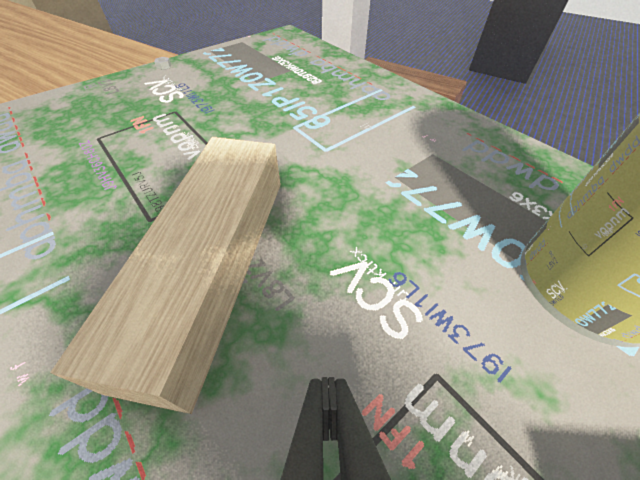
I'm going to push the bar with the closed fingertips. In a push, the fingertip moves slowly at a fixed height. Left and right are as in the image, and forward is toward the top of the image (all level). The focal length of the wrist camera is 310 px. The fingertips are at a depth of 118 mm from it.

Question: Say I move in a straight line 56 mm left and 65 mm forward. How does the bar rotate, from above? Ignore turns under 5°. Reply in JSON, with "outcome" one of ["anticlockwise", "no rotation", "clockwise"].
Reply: {"outcome": "no rotation"}
